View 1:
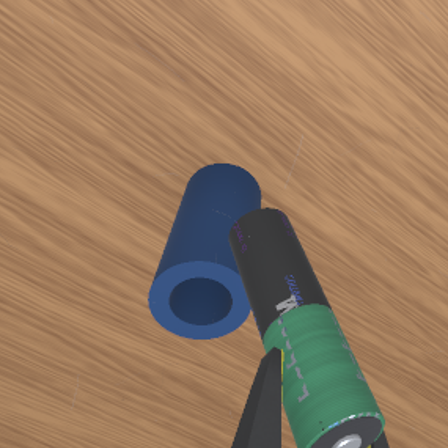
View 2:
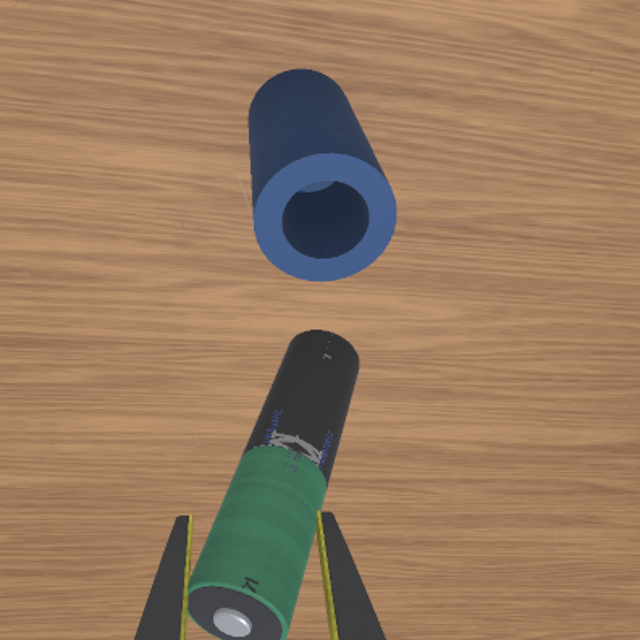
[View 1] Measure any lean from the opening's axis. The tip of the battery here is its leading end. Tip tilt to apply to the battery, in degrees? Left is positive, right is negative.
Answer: -19°
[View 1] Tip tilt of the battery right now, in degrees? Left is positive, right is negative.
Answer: +19°
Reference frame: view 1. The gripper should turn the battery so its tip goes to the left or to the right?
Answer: So the tip goes to the right.
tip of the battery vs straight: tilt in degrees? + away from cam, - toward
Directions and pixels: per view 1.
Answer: -6°
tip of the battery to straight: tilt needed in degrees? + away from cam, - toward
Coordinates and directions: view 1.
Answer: +6°
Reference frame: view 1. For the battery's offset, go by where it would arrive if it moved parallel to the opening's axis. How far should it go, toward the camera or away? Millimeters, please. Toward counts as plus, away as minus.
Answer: -32.6 mm
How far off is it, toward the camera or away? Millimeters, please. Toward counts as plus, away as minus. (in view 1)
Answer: +32.6 mm
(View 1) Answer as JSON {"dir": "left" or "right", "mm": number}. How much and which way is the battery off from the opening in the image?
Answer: {"dir": "right", "mm": 14.1}
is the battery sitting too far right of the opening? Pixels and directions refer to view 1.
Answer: yes
